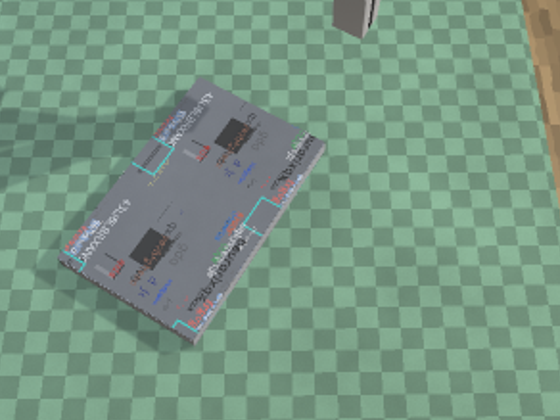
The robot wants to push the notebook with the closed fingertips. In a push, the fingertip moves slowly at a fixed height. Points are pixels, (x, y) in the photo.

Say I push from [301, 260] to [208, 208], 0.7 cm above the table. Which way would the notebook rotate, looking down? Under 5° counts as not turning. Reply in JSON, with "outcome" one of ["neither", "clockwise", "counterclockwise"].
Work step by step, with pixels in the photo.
In the photo, it goes mostly left.
The center of mass is at [197, 201].
The push's line passes through the center of mass.
Pushing left, through the center of mass, slides it with almost no turn.
Answer: {"outcome": "neither"}
